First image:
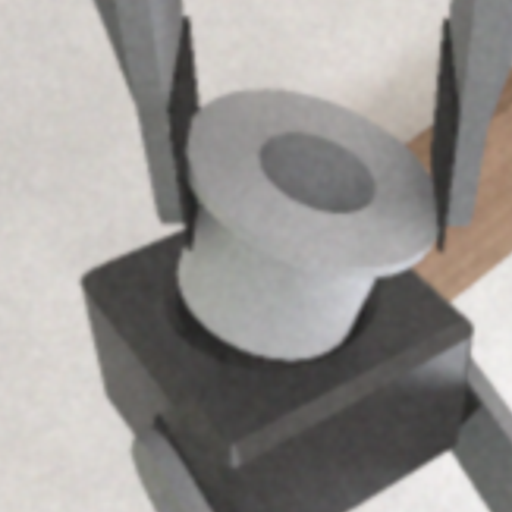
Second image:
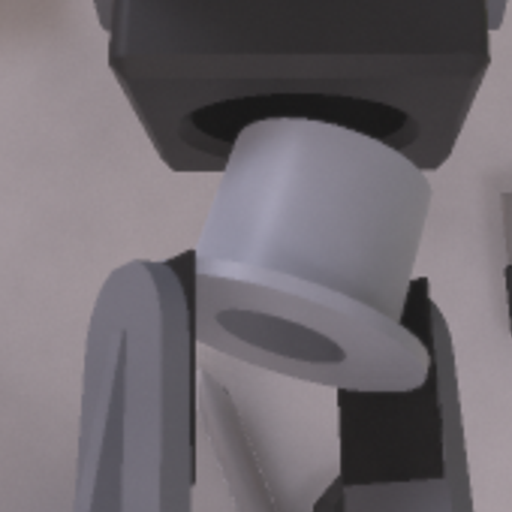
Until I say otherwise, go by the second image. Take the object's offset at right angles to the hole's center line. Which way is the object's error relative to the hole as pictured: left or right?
Right
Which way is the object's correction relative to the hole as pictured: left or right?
Left
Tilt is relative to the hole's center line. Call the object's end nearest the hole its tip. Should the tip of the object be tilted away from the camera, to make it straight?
No
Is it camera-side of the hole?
Yes.
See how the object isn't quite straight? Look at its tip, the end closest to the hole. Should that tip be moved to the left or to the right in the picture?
Left
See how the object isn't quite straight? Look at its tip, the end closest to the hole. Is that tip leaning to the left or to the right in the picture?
Right
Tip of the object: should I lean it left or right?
Left.
